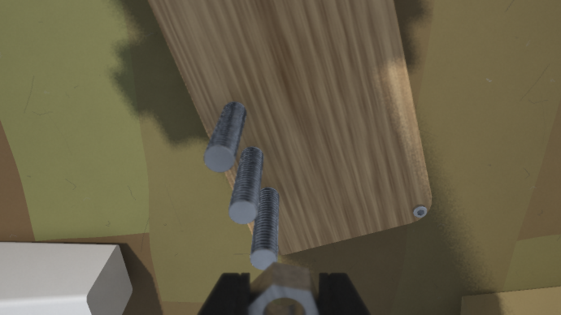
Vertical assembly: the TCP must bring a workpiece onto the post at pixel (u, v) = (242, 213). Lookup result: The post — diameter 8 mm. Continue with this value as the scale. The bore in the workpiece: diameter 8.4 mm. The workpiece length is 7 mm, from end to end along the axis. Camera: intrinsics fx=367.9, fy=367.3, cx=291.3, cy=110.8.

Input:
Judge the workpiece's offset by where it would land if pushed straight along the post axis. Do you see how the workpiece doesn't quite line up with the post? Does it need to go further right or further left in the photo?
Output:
It needs to go further left.
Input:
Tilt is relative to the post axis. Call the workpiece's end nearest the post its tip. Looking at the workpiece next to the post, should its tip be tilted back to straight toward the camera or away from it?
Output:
Its tip should be tilted back toward the camera.
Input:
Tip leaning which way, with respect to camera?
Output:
Away from the camera.
